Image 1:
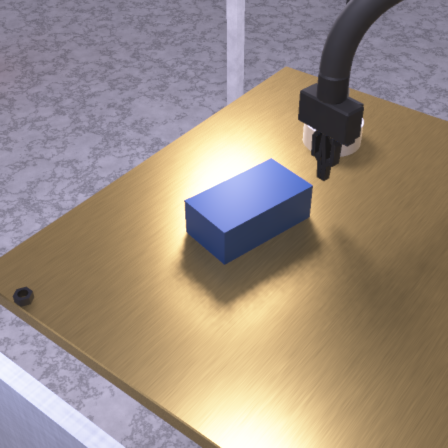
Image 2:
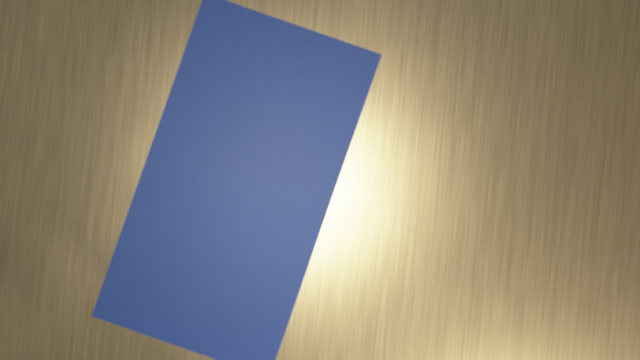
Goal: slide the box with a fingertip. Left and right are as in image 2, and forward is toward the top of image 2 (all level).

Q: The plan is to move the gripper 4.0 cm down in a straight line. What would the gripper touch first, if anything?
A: Nothing
